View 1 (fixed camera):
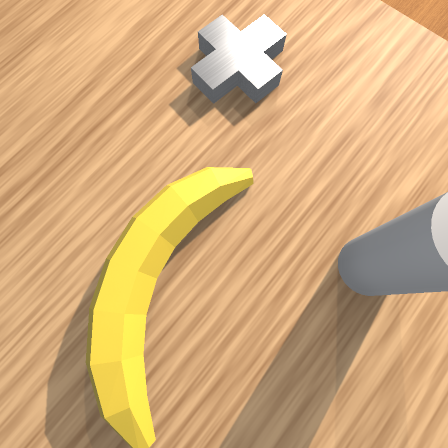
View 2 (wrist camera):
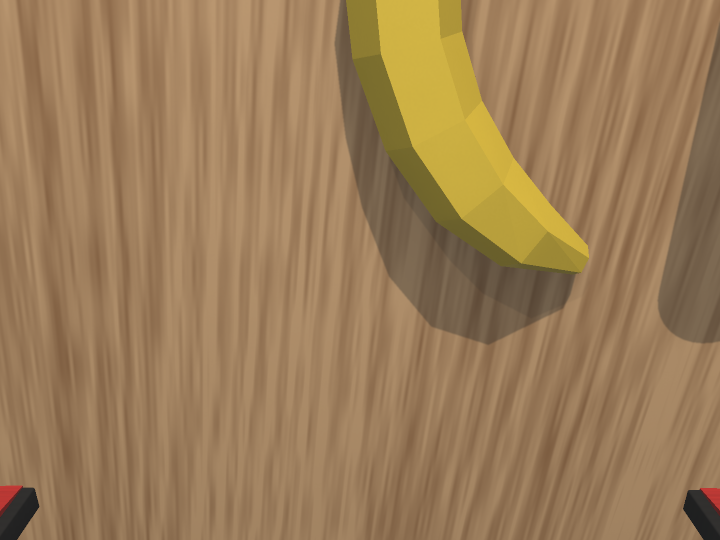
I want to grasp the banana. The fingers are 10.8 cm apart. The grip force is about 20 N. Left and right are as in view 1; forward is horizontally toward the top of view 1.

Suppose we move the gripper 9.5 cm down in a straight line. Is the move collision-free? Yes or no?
Yes
